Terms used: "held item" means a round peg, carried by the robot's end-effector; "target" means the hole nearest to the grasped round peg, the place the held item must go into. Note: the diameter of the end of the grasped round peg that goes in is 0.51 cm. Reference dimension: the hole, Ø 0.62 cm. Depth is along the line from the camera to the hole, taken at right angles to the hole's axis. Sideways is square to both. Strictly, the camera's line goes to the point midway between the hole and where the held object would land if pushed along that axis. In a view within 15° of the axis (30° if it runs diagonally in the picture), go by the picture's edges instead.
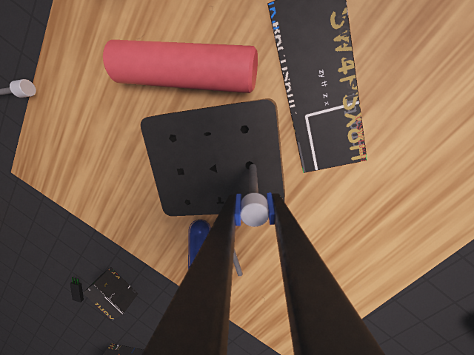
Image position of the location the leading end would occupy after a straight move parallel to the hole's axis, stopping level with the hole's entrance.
(253, 165)
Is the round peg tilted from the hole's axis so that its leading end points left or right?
Left
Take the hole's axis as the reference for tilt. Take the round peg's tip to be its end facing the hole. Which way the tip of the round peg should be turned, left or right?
It should be turned to the right.
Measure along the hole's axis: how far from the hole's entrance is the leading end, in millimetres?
4.6 mm
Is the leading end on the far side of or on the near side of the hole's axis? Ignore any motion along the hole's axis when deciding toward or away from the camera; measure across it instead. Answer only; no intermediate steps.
Near side
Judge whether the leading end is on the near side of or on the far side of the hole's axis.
Near side
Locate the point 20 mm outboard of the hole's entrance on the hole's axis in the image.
(245, 174)
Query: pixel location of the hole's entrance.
(249, 165)
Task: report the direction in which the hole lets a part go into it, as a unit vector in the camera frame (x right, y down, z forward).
[0.19, -0.33, 0.92]
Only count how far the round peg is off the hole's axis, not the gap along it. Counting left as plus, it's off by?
-2.5 mm
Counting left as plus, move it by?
2.5 mm
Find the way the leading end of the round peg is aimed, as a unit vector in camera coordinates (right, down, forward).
[0.04, -0.44, 0.90]
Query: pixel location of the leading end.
(252, 166)
